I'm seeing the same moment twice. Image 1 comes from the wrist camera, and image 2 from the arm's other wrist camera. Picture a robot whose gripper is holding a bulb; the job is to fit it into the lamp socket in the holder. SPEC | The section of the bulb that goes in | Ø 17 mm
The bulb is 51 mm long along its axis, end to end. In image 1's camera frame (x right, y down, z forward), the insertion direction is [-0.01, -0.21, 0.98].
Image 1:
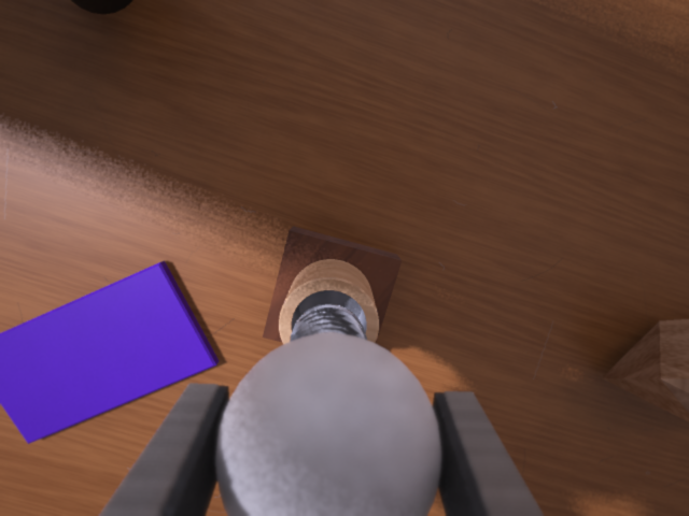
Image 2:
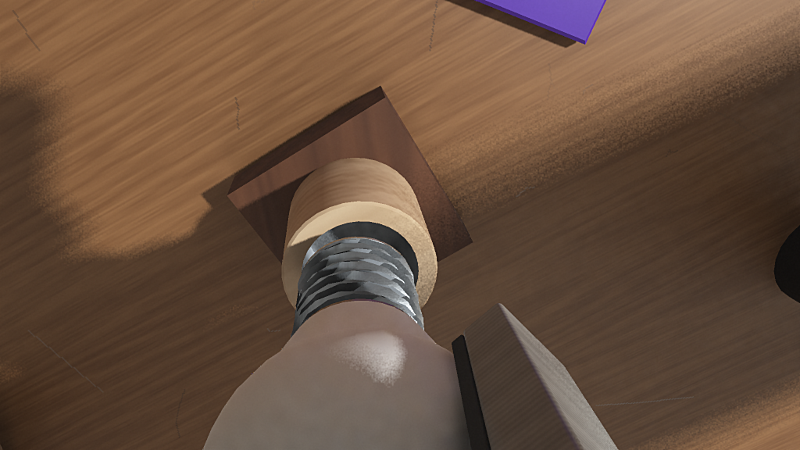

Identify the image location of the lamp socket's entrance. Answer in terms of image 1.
(328, 326)

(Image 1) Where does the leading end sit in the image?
(328, 337)

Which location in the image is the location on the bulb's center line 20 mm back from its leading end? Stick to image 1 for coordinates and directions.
(329, 384)

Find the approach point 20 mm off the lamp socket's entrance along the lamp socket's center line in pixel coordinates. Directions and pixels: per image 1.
(326, 366)

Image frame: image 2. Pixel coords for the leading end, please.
(356, 285)

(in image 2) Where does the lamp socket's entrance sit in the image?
(360, 274)

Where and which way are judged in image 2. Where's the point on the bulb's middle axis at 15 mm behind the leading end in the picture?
(359, 350)

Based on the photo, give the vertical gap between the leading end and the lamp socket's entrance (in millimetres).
4.4

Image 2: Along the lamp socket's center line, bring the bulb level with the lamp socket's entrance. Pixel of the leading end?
(355, 270)

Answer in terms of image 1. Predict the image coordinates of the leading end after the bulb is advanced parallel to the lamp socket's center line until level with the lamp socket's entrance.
(328, 330)

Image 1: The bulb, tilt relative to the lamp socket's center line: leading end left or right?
Left

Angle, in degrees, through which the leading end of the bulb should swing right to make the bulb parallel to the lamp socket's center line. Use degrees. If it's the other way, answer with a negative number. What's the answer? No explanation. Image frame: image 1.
2

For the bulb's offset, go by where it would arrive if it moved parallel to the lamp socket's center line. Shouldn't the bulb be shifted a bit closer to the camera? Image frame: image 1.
Yes

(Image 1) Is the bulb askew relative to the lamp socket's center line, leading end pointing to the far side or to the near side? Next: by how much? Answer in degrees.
0 deg

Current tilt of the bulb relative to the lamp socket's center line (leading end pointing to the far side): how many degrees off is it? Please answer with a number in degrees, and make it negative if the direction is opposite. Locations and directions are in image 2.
-1
